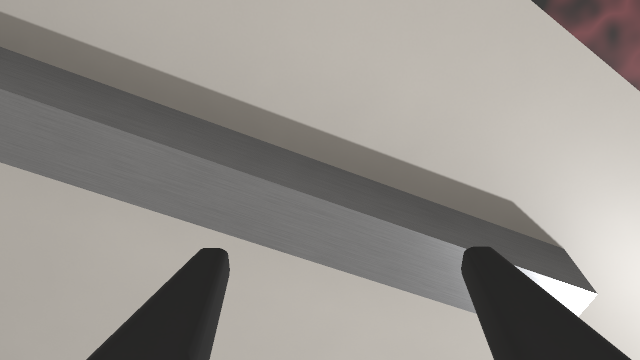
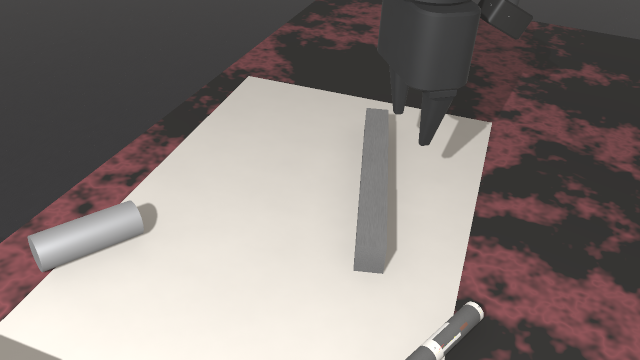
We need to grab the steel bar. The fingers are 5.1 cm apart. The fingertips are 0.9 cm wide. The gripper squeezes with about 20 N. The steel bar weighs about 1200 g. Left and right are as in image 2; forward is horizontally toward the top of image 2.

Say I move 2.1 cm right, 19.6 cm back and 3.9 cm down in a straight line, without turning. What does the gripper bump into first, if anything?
Nothing
